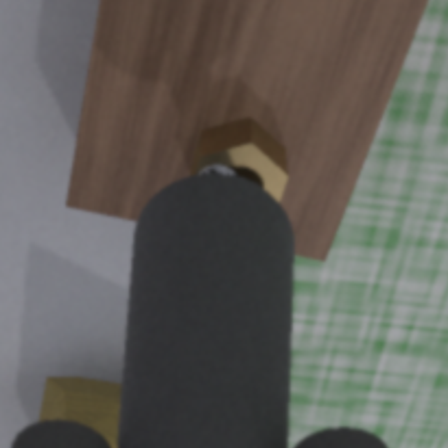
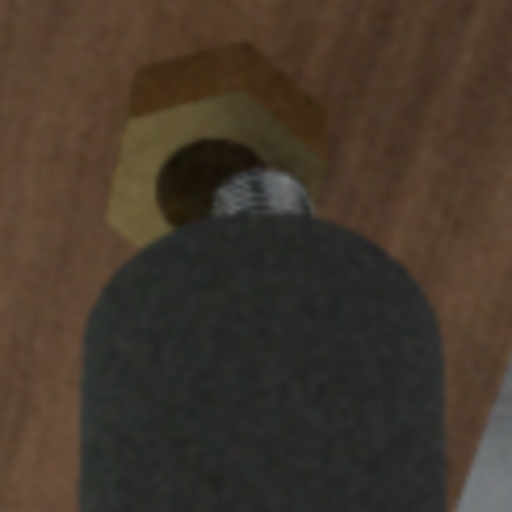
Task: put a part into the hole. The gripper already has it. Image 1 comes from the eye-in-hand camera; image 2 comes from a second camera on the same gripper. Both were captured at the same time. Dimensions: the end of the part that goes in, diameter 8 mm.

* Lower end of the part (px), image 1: (217, 184)
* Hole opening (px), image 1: (237, 189)
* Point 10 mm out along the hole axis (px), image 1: (238, 219)
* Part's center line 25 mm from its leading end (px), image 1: (213, 257)
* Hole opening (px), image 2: (215, 191)
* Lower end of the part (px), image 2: (262, 209)
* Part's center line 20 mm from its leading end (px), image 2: (262, 352)
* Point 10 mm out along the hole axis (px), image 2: (210, 251)
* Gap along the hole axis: 0.06 cm
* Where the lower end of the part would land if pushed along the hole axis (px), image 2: (262, 205)
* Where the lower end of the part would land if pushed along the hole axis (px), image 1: (217, 182)

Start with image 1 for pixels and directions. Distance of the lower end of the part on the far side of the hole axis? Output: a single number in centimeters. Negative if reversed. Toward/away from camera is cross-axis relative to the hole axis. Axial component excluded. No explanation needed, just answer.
-0.13

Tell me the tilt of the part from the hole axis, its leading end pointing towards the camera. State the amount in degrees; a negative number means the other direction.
-3.4

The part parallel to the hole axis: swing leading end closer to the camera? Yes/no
Yes

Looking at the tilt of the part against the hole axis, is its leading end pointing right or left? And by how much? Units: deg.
1.1° right

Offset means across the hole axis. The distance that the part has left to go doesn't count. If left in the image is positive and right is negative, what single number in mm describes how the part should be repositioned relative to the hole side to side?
-3.7 mm

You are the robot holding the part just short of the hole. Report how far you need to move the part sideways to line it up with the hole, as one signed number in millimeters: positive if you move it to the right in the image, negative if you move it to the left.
+3.7 mm

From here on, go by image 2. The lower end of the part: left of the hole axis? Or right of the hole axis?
Right

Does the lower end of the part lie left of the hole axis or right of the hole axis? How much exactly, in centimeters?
0.38 cm right

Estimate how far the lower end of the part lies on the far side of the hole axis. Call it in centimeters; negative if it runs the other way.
0.10

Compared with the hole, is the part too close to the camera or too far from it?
Too far

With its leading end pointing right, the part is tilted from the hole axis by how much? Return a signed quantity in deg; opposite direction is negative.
-1.3
